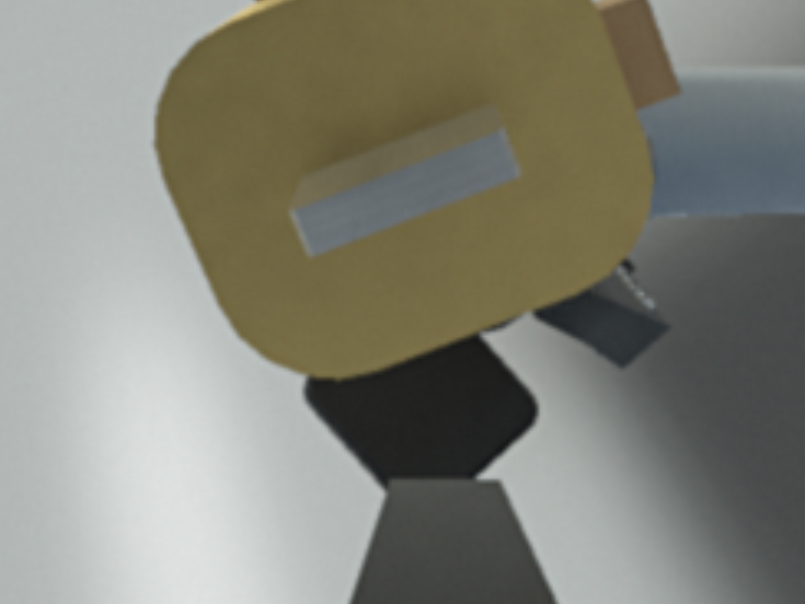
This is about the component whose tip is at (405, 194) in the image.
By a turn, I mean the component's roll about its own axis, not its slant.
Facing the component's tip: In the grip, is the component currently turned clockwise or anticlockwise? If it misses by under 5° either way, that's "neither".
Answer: Clockwise
